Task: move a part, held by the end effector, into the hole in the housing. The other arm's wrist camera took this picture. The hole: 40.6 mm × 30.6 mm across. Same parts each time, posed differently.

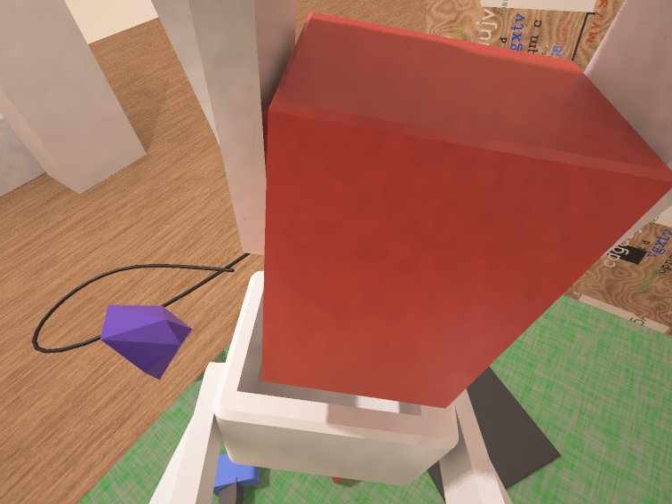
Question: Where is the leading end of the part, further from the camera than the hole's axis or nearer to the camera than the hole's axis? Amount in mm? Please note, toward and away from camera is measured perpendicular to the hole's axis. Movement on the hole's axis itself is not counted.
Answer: 4.4 mm nearer
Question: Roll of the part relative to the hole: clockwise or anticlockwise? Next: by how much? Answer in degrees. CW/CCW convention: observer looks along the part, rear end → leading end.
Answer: 0.0°
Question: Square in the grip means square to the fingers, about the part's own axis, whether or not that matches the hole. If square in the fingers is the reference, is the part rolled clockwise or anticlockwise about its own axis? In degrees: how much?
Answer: 0.0°
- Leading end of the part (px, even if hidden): (356, 336)
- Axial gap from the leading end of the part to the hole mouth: 12.0 mm

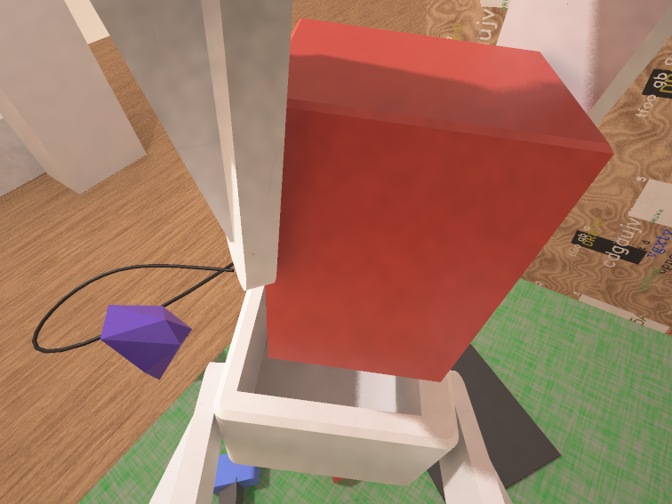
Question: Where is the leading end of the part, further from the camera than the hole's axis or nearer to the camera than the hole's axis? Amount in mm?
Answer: 1.3 mm further
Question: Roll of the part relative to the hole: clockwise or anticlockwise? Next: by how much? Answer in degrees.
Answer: 0.6° clockwise
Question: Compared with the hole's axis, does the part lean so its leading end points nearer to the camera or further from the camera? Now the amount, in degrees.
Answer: 0.2° further
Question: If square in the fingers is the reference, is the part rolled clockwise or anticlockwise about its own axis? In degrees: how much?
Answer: 29.2° clockwise
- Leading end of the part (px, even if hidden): (357, 318)
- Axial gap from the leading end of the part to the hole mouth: 10.1 mm

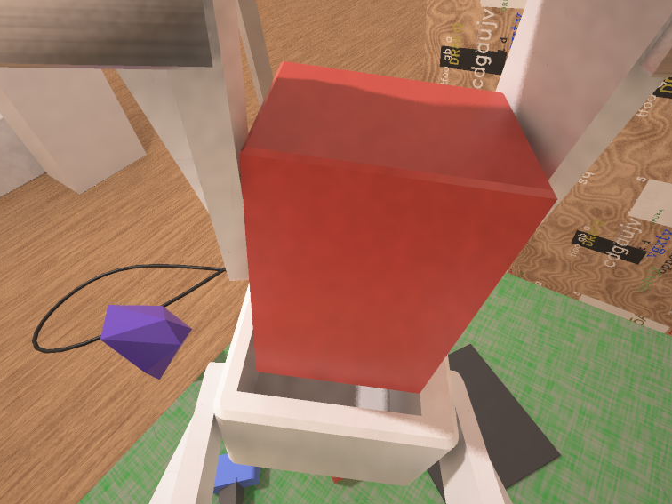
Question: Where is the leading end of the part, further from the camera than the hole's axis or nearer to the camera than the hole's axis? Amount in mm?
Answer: 0.5 mm further
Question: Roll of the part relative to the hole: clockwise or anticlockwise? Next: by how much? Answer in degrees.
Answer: 0.0°
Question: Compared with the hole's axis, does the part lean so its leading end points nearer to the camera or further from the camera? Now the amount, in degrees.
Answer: 0.2° nearer
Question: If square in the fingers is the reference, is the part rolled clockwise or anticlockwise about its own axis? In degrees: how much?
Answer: 12.1° clockwise
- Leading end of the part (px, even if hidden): (341, 331)
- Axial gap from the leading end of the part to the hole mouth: 3.8 mm

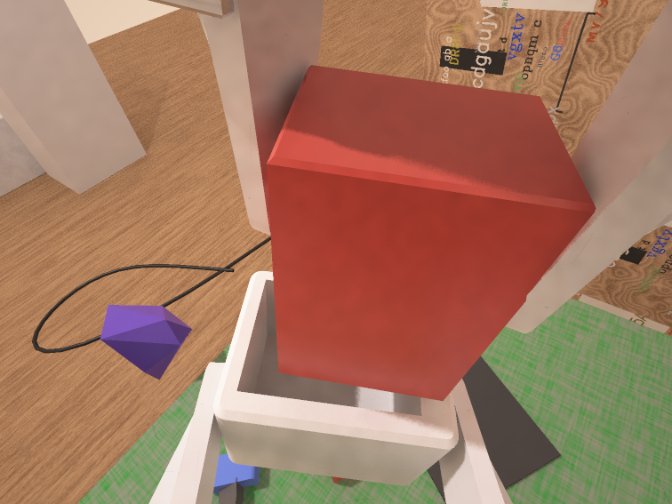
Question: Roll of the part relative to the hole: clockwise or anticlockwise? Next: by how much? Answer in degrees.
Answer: 2.8° clockwise
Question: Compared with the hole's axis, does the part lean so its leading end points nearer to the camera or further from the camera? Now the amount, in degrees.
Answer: 1.4° further
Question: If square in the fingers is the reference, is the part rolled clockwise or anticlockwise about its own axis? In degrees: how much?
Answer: 15.5° anticlockwise
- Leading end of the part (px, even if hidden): (364, 335)
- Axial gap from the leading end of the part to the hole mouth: 4.4 mm

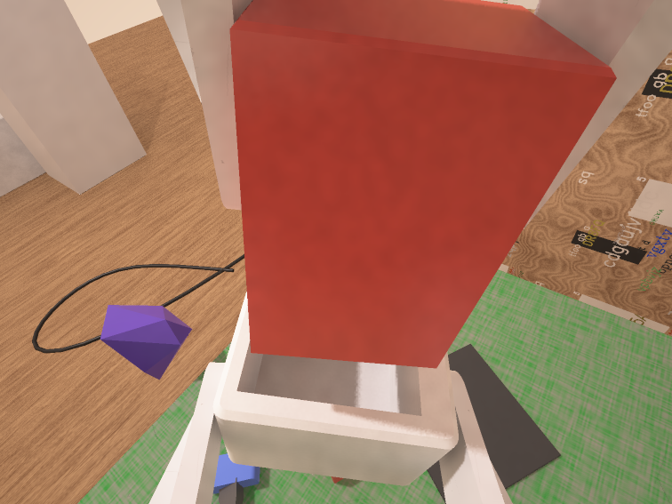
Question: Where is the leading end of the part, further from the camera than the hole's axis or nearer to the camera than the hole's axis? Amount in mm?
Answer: 0.7 mm nearer
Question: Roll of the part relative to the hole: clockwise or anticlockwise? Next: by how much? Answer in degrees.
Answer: 3.2° anticlockwise
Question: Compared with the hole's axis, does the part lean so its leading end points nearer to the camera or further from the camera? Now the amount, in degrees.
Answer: 3.1° nearer
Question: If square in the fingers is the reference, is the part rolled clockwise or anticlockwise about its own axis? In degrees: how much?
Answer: 0.3° anticlockwise
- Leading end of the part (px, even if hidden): (344, 308)
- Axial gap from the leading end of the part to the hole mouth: 15.5 mm

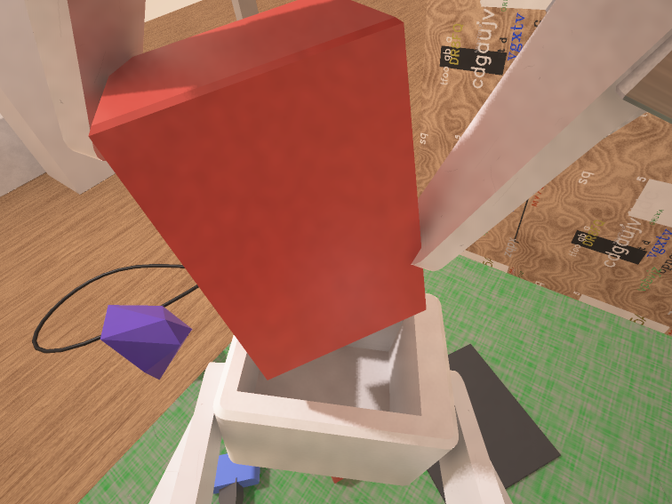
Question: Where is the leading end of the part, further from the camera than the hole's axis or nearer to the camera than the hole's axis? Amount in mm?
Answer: 2.9 mm further
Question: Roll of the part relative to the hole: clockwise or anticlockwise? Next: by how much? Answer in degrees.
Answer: 24.9° anticlockwise
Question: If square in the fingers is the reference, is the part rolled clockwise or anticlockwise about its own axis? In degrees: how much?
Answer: 24.3° anticlockwise
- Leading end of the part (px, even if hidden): (329, 301)
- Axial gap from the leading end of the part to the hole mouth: 11.5 mm

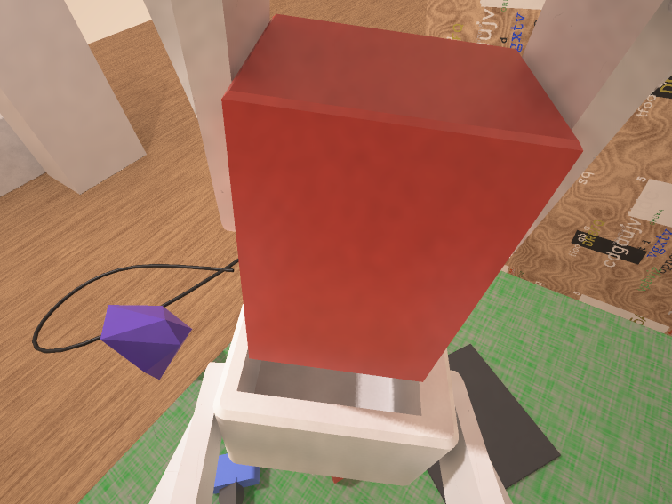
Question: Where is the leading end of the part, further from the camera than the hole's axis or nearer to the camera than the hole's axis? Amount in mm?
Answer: 0.0 mm
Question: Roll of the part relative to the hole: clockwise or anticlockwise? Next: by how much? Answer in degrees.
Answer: 0.0°
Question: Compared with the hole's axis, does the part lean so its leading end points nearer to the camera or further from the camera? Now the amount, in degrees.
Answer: 0.0°
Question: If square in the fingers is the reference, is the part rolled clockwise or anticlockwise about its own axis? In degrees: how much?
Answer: 0.0°
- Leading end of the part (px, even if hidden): (340, 317)
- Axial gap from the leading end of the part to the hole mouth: 10.3 mm

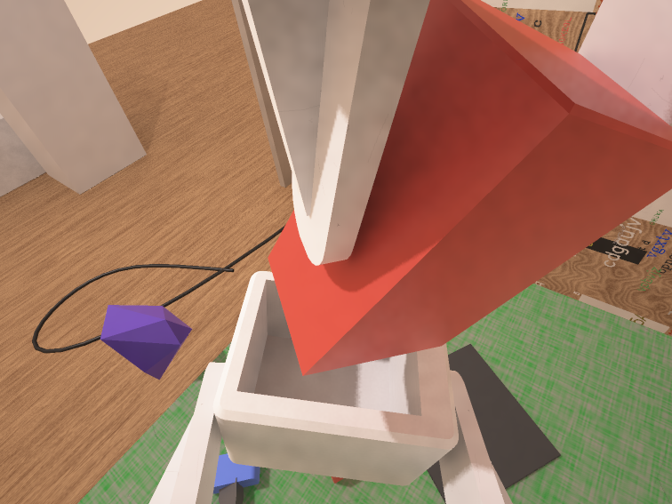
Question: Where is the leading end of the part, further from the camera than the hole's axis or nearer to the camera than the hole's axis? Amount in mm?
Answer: 1.2 mm further
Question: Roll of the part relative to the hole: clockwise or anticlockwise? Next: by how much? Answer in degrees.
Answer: 26.6° anticlockwise
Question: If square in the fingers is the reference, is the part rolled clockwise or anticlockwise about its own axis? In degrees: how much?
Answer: 1.0° anticlockwise
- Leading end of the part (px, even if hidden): (356, 304)
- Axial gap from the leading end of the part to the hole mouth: 15.1 mm
